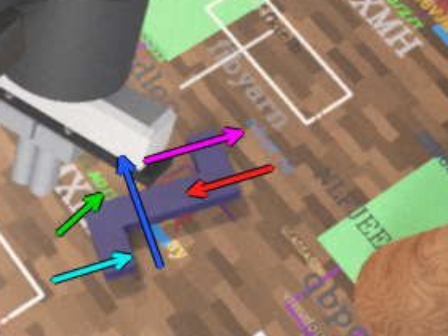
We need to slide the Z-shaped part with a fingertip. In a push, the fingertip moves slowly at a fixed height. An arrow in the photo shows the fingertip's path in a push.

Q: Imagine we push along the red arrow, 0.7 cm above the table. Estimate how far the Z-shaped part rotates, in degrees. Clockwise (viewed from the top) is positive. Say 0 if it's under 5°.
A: 0
